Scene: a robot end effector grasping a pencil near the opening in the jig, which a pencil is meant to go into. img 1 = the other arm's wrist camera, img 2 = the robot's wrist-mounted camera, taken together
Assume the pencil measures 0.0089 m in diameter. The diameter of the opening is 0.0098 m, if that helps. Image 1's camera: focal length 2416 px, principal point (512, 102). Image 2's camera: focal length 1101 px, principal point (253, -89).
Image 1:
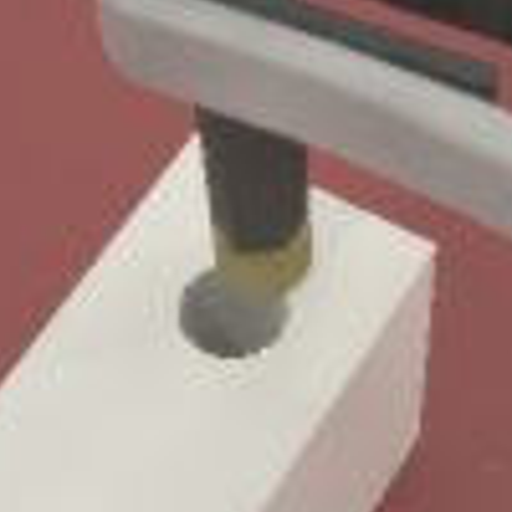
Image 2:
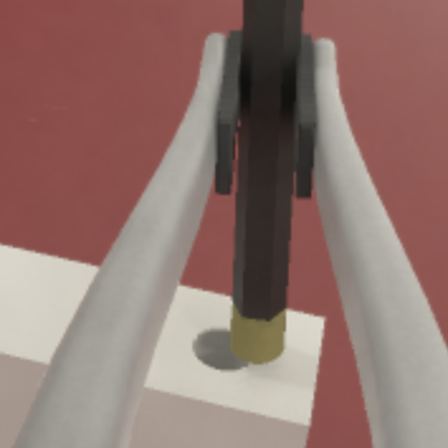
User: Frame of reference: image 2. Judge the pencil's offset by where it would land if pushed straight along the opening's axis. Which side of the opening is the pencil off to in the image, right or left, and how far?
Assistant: Right, 5 mm
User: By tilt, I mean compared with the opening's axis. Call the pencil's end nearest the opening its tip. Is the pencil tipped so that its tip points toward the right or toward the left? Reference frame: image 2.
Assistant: Its tip points toward the right.
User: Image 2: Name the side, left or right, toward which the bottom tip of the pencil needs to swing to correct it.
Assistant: left
